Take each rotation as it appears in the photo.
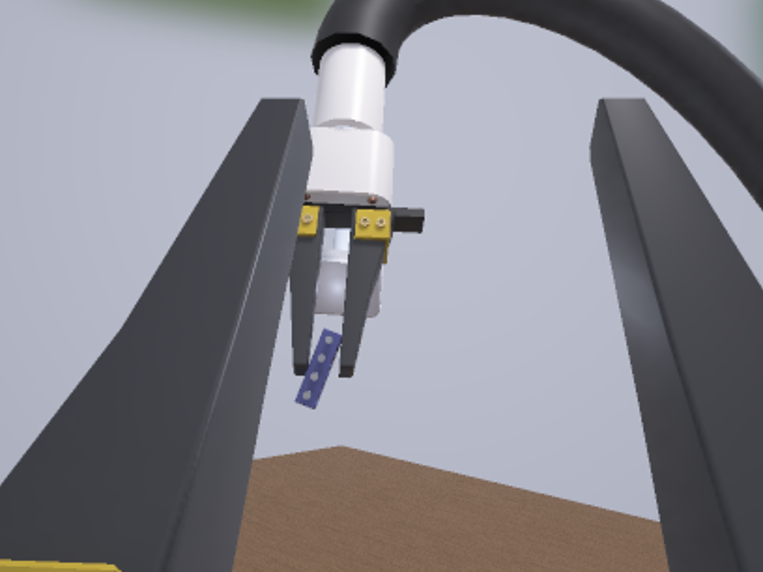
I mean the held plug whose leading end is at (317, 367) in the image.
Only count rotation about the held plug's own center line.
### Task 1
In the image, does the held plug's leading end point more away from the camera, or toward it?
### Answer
toward

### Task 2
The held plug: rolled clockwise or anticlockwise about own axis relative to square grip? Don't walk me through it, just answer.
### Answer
clockwise
